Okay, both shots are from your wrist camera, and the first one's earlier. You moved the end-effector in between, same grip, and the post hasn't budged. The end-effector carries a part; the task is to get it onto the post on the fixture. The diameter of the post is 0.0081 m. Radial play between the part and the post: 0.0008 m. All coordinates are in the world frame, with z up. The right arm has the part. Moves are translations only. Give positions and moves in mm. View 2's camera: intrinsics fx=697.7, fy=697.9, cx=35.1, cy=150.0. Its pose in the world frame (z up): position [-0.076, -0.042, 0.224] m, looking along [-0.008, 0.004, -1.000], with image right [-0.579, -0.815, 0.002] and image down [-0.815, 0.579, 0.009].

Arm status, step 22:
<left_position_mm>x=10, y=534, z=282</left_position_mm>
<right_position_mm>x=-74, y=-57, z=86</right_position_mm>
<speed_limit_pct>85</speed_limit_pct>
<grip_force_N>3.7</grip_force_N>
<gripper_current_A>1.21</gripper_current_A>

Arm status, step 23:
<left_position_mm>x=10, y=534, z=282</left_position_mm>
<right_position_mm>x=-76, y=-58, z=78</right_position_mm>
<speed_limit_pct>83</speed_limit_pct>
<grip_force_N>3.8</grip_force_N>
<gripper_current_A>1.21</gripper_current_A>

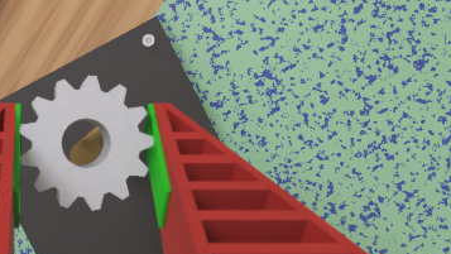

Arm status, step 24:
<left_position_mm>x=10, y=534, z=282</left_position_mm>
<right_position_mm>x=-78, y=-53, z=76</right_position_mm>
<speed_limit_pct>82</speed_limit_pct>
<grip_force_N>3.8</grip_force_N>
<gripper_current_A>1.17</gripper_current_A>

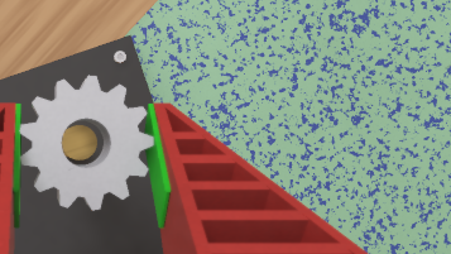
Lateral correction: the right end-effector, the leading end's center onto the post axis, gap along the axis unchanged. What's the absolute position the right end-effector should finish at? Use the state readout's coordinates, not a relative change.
x=-78, y=-53, z=76
